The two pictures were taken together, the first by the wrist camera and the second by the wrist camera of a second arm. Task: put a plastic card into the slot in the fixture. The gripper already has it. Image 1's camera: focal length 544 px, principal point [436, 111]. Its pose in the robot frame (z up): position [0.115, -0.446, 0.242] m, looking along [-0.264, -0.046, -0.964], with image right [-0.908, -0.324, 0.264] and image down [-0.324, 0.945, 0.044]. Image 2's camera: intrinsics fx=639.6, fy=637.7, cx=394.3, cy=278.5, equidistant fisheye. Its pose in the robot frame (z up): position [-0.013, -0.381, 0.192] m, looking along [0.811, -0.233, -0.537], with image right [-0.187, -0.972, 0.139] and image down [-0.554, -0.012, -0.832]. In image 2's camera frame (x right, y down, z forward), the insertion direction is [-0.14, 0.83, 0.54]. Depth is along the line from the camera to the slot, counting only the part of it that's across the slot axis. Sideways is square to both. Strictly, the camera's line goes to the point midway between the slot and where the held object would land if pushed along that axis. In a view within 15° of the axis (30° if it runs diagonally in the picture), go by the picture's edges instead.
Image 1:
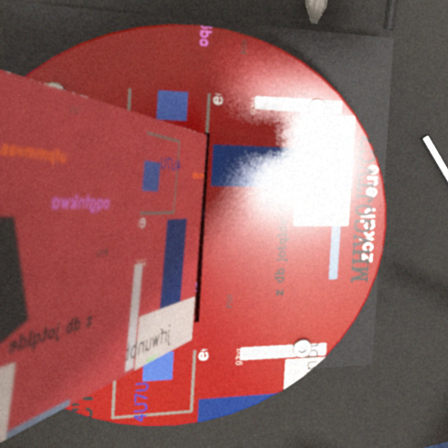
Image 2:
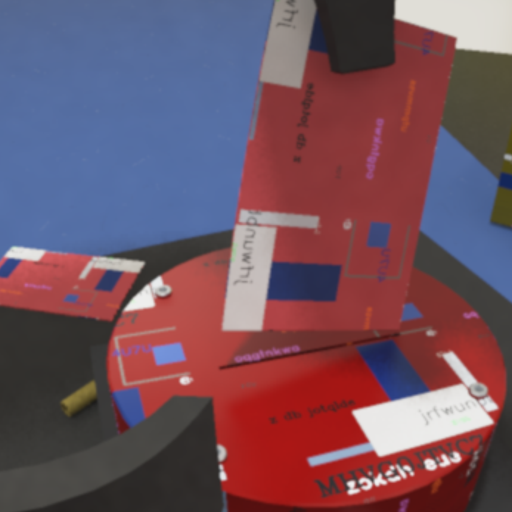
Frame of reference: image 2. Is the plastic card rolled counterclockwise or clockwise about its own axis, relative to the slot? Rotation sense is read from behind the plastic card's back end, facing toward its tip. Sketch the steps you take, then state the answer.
Across its tip, its midline runs from [226, 330] to [394, 329]
Matched to the slot, that would run from [225, 328] to [396, 330]
So it's rolled about 2° counterclockwise
So: Counterclockwise
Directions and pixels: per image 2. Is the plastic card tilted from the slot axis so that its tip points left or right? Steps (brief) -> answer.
Tip at [316, 330]
50 mm back along its center line: [347, 147]
If it were straight, that would be at [332, 160]
The difference has a component of 15.0 px right
At about 4.09 px/mm, that's 15.0 / 4.09 = 3.7 mm
Its back end leans asin(3.7 / 50) = 4° that way, so its tip points left
So: Left
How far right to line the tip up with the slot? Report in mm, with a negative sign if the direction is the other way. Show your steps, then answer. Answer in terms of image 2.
Tip at [316, 330], slot at [313, 350]
Gap along the axis ≈ 7.3 mm
Pushed straight in, it lands at [314, 350]
Its miss has a component of 0.4 px right
Scale that way ≈ 3.58 px/mm
Offset = 0.4 / 3.58 = 0.1 mm
So: -0.1
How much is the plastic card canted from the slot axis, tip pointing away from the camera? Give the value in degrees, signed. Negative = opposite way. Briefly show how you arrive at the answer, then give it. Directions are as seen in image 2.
If it were straight, the plastic card would be seen about 52° from end-on
It's seen about 71° from end-on
Its back end leans 71 - 52 = 19° away from the camera, so its tip points toward the camera
So: -19
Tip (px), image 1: [198, 234]
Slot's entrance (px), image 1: [202, 227]
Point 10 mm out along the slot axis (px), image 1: [196, 237]
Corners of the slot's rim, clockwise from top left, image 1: [204, 135], [209, 136], [199, 318], [194, 319]
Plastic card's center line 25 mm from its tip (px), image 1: [150, 239]
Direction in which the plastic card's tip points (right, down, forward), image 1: [0.00, 0.17, 0.98]
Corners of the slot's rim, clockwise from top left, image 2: [222, 366], [396, 333], [398, 335], [223, 369]
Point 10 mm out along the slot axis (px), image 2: [316, 322]
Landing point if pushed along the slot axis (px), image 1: [202, 227]
